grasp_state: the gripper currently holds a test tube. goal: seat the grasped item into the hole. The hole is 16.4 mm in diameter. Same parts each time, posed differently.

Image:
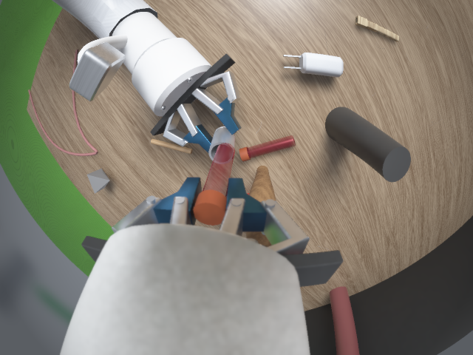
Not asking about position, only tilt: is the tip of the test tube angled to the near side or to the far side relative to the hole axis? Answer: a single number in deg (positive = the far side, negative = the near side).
0
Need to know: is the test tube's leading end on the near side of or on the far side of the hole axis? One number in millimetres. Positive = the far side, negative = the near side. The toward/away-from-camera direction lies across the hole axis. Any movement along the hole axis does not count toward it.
-4.9
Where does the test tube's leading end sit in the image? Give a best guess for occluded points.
[226, 150]

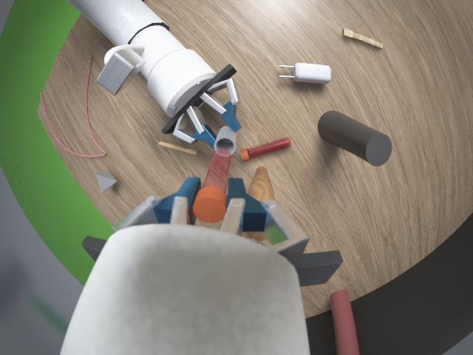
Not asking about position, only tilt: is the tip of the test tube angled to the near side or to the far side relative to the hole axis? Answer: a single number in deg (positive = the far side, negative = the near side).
2
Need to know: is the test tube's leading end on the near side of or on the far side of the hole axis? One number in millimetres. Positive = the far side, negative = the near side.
-3.4
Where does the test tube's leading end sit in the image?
[222, 155]

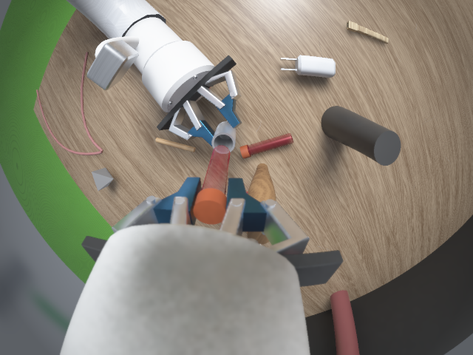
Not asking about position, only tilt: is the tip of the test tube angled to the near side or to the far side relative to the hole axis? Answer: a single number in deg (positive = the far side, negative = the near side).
0
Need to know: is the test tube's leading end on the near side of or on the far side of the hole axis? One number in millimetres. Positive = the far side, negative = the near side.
0.5
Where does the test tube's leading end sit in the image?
[221, 152]

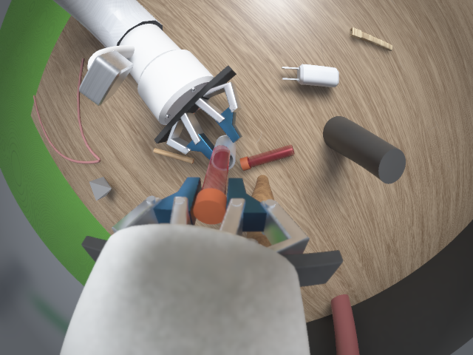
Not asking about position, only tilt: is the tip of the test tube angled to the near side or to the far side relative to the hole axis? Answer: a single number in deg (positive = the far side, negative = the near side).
-1
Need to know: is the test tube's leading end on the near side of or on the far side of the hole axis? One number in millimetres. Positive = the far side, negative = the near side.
-8.9
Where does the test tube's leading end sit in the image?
[221, 152]
